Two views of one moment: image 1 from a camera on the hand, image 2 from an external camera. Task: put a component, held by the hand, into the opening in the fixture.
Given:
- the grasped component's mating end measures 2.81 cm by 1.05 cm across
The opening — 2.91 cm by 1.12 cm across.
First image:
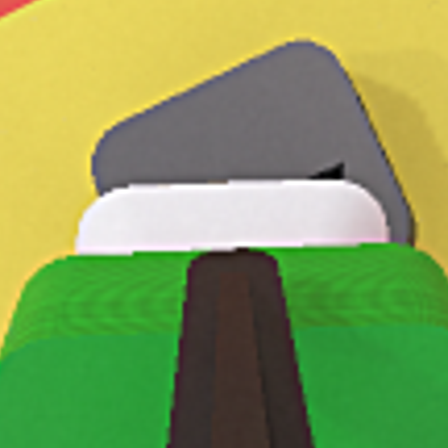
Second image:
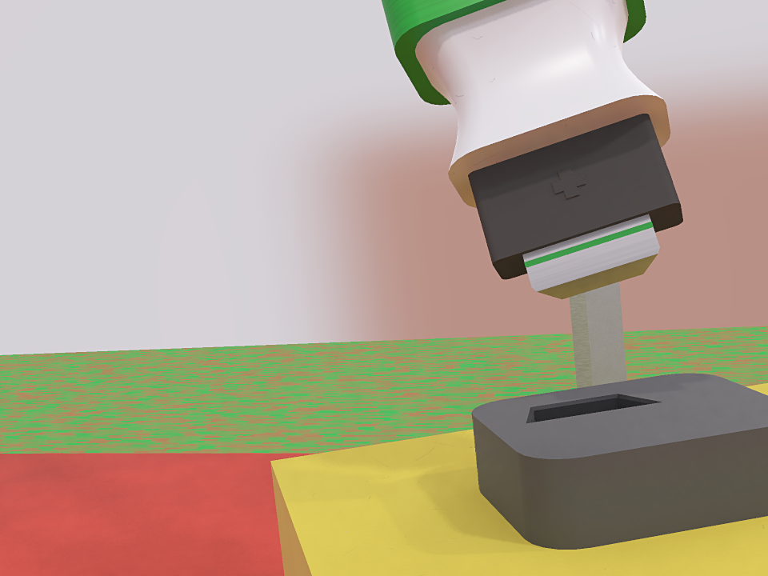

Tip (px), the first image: (231, 207)
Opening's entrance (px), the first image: (287, 220)
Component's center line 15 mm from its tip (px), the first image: (232, 239)
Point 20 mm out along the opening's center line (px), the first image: (268, 211)
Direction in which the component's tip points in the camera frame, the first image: [0.00, -0.24, 0.97]
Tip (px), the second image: (599, 280)
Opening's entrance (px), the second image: (584, 406)
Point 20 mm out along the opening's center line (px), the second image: (577, 317)
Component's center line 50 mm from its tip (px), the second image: (538, 86)
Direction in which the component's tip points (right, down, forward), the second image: [0.21, 0.90, -0.37]
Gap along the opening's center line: 27.9 mm
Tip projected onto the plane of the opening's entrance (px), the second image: (609, 405)
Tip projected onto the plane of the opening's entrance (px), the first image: (261, 220)

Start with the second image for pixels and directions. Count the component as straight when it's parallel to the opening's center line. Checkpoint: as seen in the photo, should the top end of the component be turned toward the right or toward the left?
right

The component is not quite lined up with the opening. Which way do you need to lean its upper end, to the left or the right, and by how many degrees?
To the right, 12°

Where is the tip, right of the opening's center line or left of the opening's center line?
Right

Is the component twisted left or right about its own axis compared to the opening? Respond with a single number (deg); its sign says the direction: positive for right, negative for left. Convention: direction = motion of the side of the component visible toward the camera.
-24

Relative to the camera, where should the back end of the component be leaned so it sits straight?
Toward the camera

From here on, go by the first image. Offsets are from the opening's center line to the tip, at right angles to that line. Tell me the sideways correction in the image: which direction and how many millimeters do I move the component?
Right, 5.5 mm

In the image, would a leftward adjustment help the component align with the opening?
No

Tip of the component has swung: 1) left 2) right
1

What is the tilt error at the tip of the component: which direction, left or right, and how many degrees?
Left, 13°
